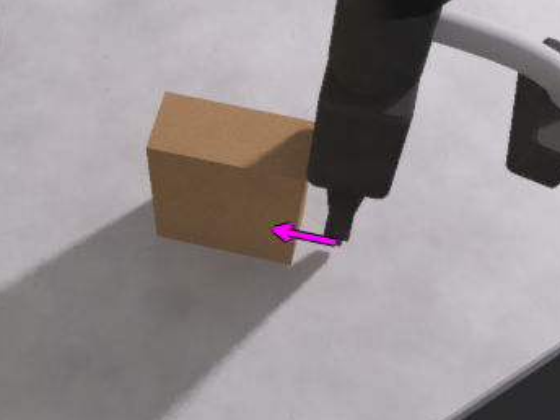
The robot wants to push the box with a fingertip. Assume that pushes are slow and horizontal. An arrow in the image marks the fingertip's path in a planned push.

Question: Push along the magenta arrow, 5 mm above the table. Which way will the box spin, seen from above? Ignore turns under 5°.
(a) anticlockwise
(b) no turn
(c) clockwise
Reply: b
